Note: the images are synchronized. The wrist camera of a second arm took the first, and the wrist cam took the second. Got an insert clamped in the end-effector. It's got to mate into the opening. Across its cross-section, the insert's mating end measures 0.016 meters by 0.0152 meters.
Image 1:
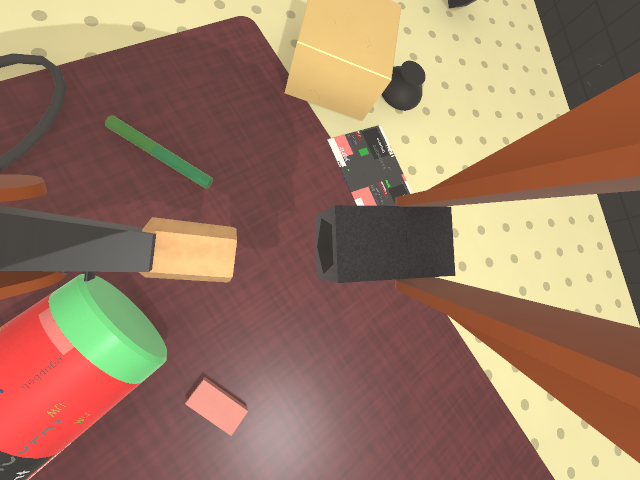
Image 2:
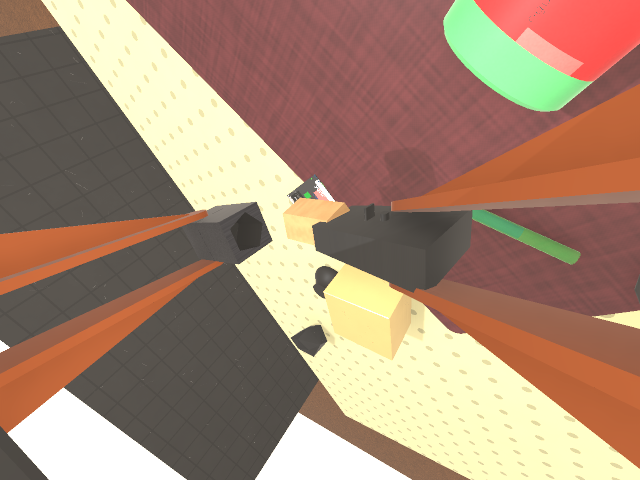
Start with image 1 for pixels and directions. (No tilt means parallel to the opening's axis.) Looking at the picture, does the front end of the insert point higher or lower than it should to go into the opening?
lower
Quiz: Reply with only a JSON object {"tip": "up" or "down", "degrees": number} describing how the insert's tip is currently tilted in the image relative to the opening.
{"tip": "down", "degrees": 7}
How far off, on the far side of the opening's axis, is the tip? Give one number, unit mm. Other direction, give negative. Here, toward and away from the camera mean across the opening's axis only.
6.7
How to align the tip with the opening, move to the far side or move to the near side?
Near side
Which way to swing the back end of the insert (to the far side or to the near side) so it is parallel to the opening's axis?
Far side
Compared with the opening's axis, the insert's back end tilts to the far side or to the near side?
Near side
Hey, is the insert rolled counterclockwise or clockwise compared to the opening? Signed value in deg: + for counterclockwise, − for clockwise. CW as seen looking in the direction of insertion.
-6
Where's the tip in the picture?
(233, 255)
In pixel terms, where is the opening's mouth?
(324, 245)
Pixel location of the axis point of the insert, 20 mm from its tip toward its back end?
(153, 248)
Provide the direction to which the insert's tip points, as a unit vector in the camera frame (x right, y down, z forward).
[0.94, 0.11, 0.33]
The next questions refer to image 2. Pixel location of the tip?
(297, 219)
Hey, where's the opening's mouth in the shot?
(247, 232)
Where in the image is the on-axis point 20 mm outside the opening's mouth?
(279, 232)
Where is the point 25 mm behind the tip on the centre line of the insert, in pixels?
(350, 229)
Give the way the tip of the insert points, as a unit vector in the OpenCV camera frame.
[-0.73, -0.17, 0.66]
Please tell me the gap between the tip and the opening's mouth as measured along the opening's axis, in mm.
24.7
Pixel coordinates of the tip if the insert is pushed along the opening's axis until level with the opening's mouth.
(257, 221)
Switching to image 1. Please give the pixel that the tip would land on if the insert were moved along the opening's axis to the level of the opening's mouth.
(318, 253)
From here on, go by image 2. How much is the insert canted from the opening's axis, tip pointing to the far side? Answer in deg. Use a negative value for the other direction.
1
